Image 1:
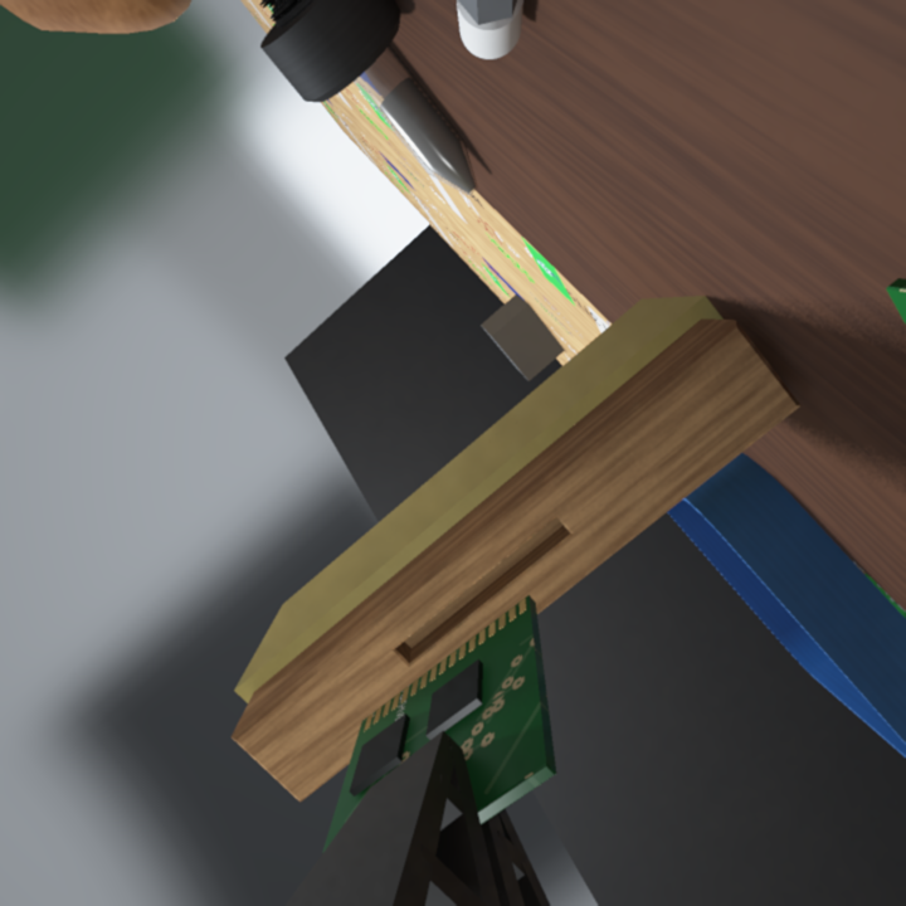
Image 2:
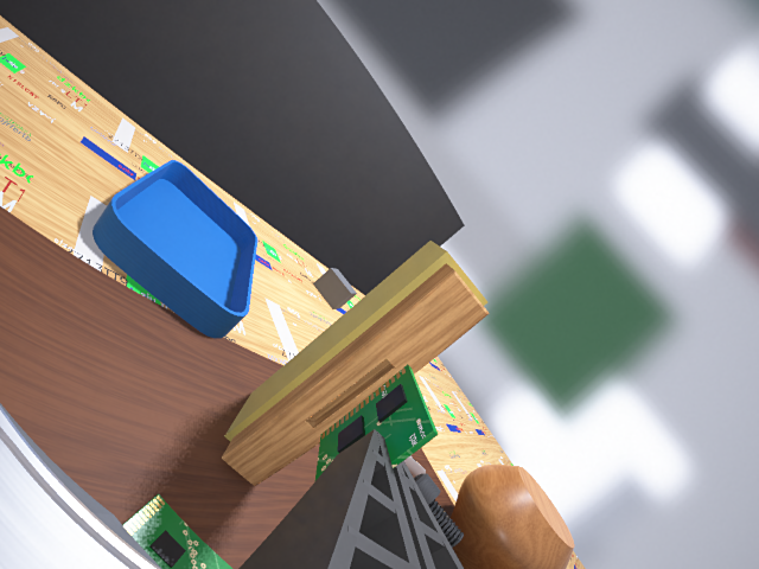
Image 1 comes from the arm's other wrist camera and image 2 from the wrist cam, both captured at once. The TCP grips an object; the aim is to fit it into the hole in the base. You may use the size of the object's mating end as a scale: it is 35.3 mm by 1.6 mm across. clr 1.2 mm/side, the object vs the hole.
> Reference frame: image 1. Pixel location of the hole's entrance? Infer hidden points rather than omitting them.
[481, 593]
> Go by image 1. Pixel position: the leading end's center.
[445, 662]
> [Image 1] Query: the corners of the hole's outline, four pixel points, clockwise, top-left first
[394, 649], [556, 517], [571, 534], [409, 664]
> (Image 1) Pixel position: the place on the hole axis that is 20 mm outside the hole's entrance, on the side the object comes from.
[487, 649]
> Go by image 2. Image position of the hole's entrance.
[347, 396]
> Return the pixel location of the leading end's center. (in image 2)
[364, 402]
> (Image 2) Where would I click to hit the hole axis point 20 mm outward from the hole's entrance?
[343, 429]
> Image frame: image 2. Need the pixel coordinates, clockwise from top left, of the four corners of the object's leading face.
[321, 433], [407, 363], [411, 367], [324, 436]
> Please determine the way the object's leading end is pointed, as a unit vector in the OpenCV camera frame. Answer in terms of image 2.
[-0.07, -0.17, 0.98]
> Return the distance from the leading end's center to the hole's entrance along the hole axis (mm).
13.7 mm
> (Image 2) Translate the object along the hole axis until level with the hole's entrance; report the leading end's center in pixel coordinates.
[365, 381]
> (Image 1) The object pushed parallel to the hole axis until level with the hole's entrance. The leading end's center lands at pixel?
[446, 623]
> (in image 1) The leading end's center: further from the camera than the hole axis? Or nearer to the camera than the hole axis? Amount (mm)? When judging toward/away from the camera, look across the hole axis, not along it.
Further, 5.4 mm
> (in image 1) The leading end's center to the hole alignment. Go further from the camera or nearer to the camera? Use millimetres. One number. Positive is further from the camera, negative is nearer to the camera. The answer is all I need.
-5.4
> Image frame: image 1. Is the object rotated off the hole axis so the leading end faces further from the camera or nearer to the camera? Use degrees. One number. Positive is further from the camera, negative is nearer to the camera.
-2
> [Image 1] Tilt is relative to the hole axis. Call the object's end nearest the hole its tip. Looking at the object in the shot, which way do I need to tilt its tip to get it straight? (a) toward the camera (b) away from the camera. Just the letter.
b
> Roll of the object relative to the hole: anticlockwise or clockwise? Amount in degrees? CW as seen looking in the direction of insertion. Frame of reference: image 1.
0 degrees
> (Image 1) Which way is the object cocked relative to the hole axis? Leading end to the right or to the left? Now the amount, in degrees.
Right, 4 degrees
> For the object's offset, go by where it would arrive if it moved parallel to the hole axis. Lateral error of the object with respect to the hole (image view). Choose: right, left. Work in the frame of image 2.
Right
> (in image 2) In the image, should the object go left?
Yes
